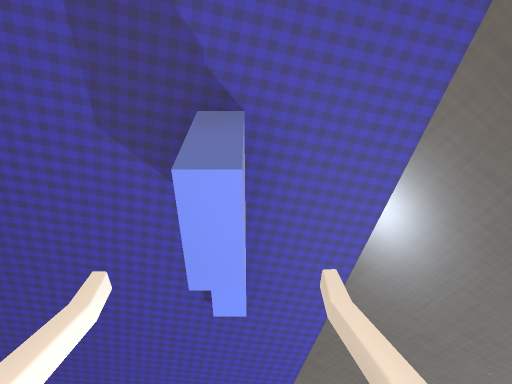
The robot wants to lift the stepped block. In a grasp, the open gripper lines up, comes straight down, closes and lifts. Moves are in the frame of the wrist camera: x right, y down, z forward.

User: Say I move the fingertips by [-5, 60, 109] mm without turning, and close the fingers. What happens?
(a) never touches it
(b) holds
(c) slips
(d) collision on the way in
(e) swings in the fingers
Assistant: a

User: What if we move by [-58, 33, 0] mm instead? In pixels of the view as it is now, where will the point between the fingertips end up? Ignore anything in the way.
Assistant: [69, 361]

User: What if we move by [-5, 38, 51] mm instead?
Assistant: [218, 322]

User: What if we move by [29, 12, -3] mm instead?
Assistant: [290, 312]

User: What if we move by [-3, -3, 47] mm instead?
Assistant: [220, 251]

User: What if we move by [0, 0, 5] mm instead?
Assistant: [217, 276]

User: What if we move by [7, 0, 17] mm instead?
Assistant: [235, 269]

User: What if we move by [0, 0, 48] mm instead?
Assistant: [226, 255]
